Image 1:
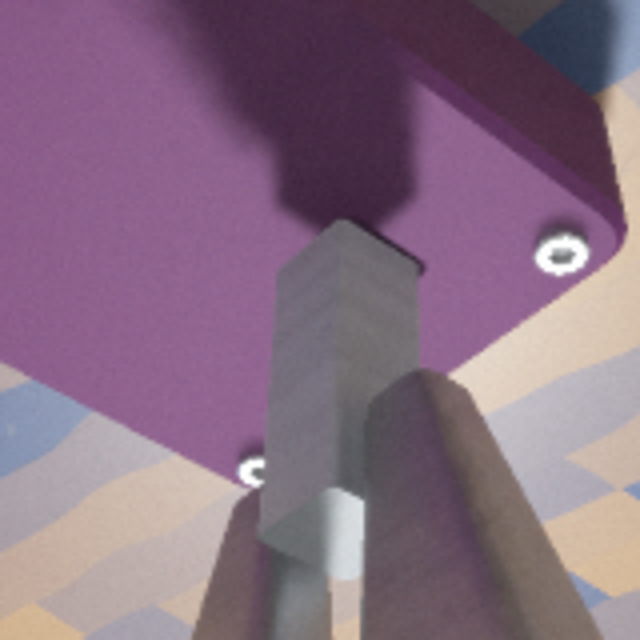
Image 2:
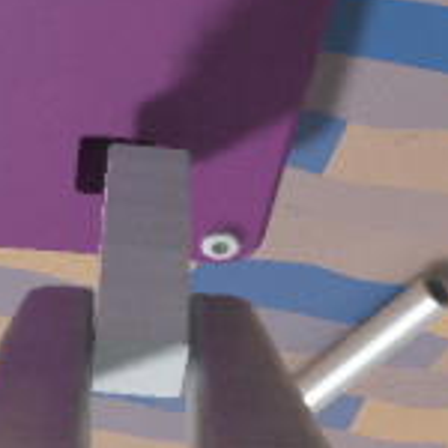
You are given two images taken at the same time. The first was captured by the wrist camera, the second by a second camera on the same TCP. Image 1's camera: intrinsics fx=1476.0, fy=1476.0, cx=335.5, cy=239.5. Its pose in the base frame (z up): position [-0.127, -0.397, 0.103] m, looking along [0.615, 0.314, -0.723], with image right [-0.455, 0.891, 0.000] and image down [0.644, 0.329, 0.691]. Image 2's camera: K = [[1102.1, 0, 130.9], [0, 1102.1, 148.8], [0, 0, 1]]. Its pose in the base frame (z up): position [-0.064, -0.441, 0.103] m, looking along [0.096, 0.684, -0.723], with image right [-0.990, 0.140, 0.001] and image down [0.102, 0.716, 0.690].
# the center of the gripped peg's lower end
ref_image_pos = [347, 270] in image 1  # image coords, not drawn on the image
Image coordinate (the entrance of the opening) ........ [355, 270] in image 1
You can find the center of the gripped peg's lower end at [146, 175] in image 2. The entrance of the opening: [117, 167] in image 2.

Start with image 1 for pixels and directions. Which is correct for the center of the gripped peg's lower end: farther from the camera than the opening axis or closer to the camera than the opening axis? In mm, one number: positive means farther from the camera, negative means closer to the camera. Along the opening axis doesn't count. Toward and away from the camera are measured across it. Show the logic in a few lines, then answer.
Image 1: tip at [347, 270], opening at [355, 270]
Image 2: tip at [146, 175], opening at [117, 167]
Let g be the gap along the axis, d the offset away from image 1's camera, and s the offset to the right in image 1
s ≈ -0.6 mm
In image 1 it looks 0.0 mm out along the axis: 0.71 g + 0.71 d = 0.0
In image 2 it looks 3.1 mm across the axis (right is positive): -0.8 d + 0.6 s = 3.1
Solving: g = 4.3 mm, d = -4.3 mm
Answer: -4.3

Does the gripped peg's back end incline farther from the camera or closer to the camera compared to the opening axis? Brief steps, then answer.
If it were straight, the gripped peg would be seen about 45° from end-on
It's seen about 47° from end-on
Its back end leans 47 - 45 = 2° farther from the camera, so its tip points closer to the camera
Answer: Farther

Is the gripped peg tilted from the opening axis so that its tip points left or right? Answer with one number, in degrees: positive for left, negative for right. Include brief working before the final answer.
Tip at [347, 270]
20 mm back along its center line: [342, 477]
If it were straight, that would be at [349, 471]
The difference has a component of 7.1 px left
At about 14.27 px/mm, that's 7.1 / 14.27 = 0.5 mm
Its back end leans asin(0.5 / 20) = 1° that way, so its tip points right
Answer: -1
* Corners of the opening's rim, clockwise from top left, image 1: [277, 273], [351, 213], [432, 267], [358, 323]
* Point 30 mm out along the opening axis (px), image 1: [359, 576]
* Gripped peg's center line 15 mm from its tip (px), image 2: [141, 284]
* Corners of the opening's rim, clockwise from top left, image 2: [80, 134], [163, 141], [153, 198], [73, 192]
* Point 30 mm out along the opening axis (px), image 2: [114, 396]
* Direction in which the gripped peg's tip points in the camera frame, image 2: [0.04, -0.69, 0.72]
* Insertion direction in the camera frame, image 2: [0.00, -0.69, 0.72]
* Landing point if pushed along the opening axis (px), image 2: [145, 147]
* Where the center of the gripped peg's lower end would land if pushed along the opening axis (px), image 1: [347, 233]

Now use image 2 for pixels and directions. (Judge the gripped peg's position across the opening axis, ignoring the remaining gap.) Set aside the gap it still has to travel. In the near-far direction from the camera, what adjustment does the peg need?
Move it farther from the camera.

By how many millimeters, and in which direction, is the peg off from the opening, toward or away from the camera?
3.0 mm toward the camera

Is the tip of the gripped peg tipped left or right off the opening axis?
Right
